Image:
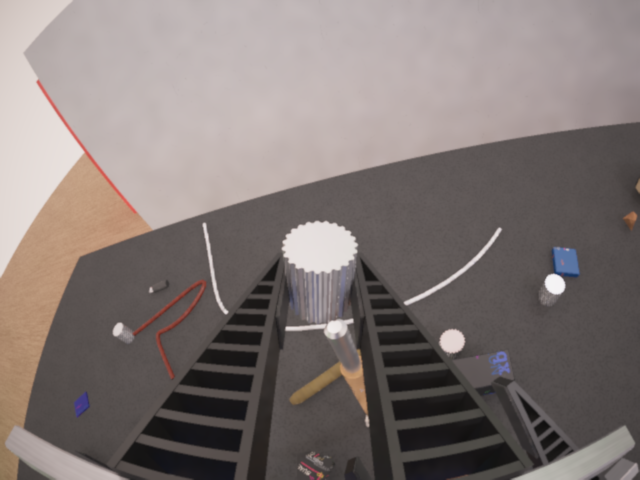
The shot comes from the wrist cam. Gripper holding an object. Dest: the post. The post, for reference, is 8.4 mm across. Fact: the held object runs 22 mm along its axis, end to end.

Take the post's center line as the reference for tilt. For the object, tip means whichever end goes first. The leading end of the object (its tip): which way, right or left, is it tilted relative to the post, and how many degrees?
Left, 14°
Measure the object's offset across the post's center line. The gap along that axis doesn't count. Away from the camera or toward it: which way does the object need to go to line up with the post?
away
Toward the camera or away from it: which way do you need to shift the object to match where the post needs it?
Away
